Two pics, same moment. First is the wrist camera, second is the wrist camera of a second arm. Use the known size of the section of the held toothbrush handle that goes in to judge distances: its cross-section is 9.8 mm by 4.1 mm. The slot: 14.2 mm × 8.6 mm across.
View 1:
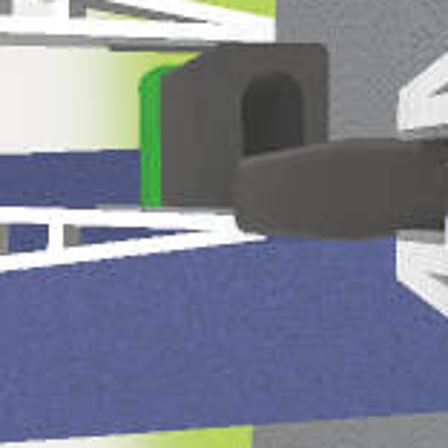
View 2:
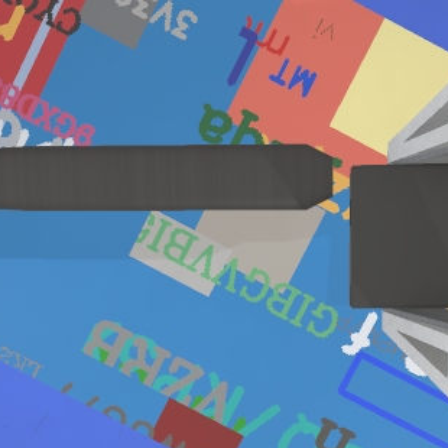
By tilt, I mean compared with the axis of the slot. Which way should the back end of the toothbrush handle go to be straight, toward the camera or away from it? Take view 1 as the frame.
Away from the camera, by 2°.
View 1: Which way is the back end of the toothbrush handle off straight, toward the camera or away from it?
Toward the camera, by 2°.
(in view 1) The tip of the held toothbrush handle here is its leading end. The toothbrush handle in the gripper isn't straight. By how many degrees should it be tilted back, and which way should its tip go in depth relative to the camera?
2°, tip toward the camera
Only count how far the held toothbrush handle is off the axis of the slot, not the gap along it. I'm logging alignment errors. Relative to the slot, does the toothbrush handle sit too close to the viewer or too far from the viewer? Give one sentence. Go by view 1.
It sits too close to the viewer.
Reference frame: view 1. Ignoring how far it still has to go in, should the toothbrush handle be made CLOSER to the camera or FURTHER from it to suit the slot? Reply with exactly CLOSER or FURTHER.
FURTHER
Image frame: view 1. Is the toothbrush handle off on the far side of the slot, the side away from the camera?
No
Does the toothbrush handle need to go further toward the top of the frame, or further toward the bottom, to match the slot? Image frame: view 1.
Further toward the top
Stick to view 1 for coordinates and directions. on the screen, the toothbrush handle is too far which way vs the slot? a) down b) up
a
